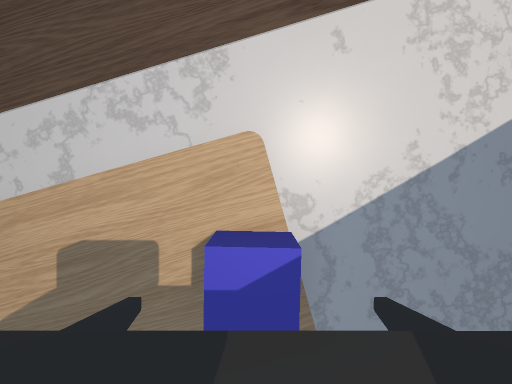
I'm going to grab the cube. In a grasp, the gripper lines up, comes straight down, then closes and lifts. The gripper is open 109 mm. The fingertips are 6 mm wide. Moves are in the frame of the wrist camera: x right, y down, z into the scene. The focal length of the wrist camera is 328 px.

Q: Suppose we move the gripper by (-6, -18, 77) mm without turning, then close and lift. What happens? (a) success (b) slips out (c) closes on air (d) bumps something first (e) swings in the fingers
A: a

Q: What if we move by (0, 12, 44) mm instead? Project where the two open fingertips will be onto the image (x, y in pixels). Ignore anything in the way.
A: (166, 298) and (347, 298)

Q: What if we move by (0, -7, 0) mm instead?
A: (141, 288) and (373, 288)
